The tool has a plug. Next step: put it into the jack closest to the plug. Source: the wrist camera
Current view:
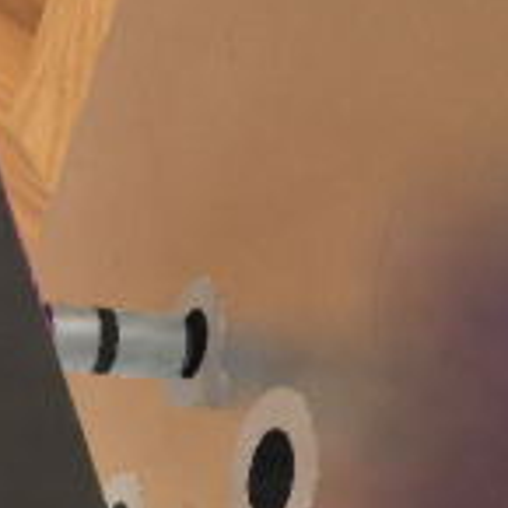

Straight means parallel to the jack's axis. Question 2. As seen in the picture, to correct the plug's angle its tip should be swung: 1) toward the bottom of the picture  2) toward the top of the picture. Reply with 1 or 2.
1

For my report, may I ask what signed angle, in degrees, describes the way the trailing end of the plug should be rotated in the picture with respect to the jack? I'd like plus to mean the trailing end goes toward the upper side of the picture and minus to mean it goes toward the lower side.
+5°

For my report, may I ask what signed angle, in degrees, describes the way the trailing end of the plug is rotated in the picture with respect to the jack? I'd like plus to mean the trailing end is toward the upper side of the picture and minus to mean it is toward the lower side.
-5°
